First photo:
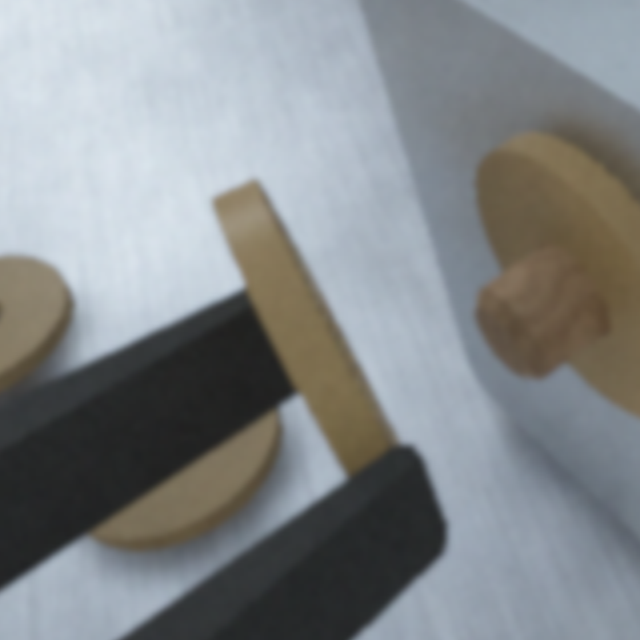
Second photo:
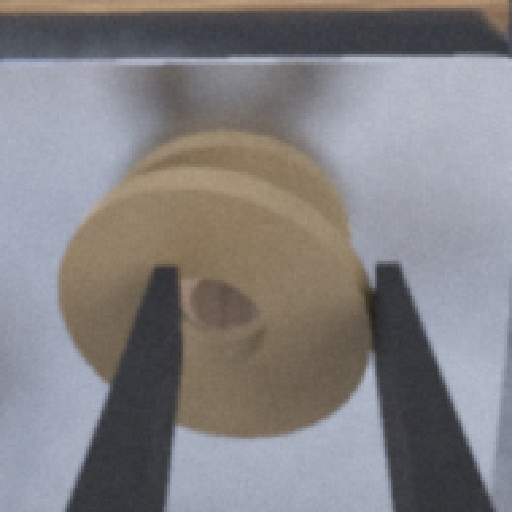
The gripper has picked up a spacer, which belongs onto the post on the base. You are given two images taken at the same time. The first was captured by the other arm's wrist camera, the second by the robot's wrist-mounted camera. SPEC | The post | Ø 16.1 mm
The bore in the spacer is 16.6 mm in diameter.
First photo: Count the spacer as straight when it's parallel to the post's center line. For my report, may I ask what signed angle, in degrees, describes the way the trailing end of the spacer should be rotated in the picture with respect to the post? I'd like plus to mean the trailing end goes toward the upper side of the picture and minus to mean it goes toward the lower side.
-7°
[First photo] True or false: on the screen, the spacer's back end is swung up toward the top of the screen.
True
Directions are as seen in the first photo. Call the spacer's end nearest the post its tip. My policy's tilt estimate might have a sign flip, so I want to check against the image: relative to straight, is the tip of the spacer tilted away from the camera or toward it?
The tip is tilted toward the camera.
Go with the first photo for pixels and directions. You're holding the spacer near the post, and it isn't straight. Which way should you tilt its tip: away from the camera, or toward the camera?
away
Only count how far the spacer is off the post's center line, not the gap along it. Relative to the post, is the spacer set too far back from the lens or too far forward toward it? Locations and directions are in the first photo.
Too far forward toward the lens, 13.5 mm.
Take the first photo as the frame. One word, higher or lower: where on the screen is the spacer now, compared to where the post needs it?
higher
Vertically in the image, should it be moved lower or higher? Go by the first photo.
Lower
